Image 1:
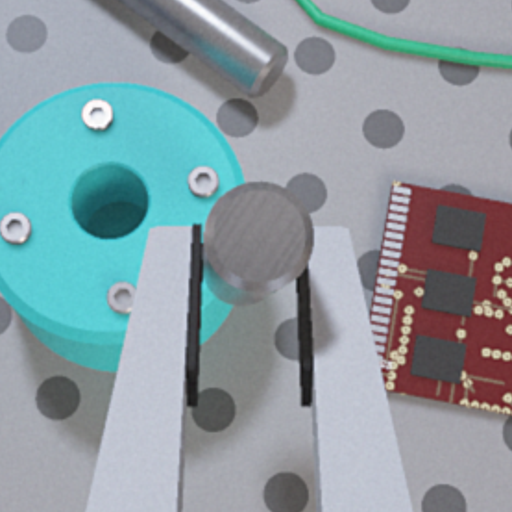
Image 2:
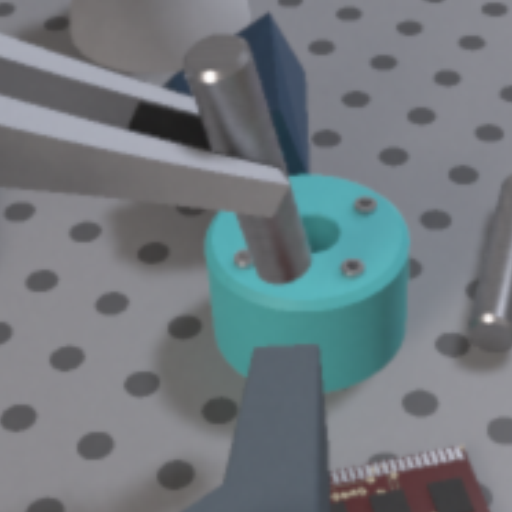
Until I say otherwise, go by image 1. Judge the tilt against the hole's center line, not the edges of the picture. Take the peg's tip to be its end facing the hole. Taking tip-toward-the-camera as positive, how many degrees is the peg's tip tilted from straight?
-11.7 degrees

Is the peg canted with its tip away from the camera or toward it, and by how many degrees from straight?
Tip away from the camera, 11.7°

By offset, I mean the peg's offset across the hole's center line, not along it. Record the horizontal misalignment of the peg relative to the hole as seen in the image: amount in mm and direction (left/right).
20.7 mm right

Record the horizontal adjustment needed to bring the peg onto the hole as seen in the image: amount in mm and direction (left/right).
20.7 mm left

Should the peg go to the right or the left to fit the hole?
It should go to the left.

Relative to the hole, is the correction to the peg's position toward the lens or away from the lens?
Away from the lens

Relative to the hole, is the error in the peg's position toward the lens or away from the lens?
Toward the lens
